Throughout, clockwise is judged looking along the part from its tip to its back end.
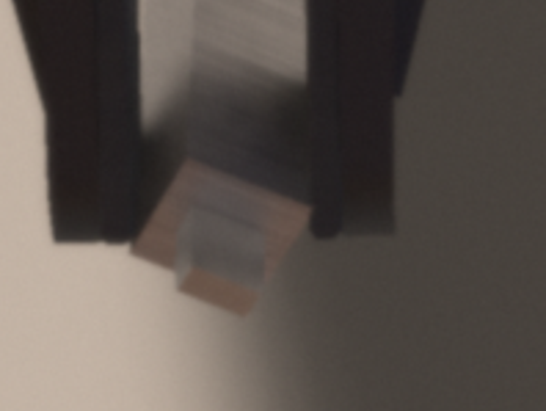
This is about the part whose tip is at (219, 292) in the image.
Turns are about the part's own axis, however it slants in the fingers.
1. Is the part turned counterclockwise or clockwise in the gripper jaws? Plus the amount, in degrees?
clockwise, 29°

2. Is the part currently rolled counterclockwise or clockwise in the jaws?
clockwise
